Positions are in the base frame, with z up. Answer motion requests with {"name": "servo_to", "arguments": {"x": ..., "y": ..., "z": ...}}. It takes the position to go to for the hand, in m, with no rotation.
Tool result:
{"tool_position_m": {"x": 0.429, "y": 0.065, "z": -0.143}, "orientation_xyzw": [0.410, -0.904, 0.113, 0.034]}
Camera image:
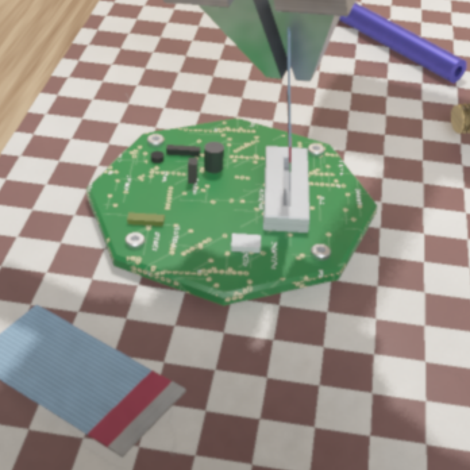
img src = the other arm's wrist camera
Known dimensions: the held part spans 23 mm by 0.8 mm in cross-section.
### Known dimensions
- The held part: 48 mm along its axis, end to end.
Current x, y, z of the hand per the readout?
{"x": 0.429, "y": 0.065, "z": -0.143}

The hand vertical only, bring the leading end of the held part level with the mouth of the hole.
{"name": "servo_to", "arguments": {"x": 0.429, "y": 0.065, "z": -0.156}}
